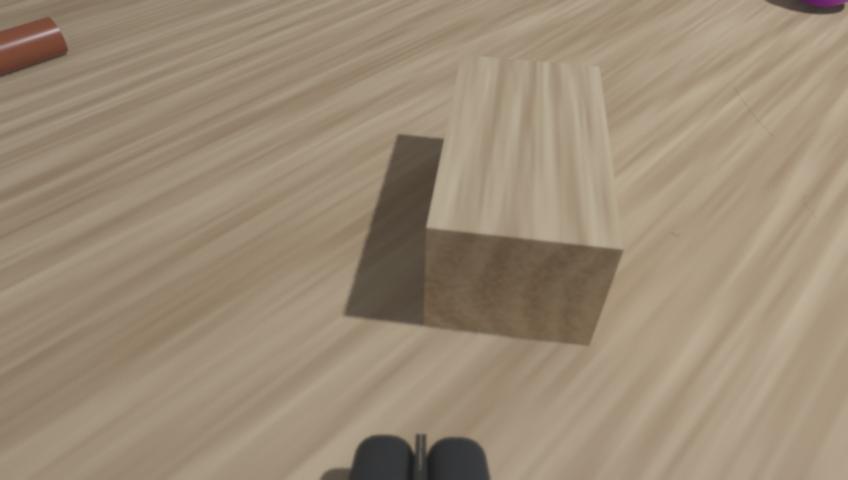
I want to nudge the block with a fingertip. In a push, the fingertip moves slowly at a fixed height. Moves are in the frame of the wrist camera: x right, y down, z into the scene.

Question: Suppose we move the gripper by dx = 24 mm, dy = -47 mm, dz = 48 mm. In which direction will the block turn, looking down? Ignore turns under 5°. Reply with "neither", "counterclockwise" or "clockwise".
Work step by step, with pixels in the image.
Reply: The push goes from (420, 458) to (501, 241).
In the image, it goes mostly up.
The center of mass is at (518, 185). Projected to the push's height, it's at (515, 202).
The push's line passes through the center of mass.
Pushing up, through the center of mass, slides it with almost no turn.
Answer: neither

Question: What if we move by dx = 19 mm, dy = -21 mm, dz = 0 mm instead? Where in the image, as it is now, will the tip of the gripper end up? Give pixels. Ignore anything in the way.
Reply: (506, 360)
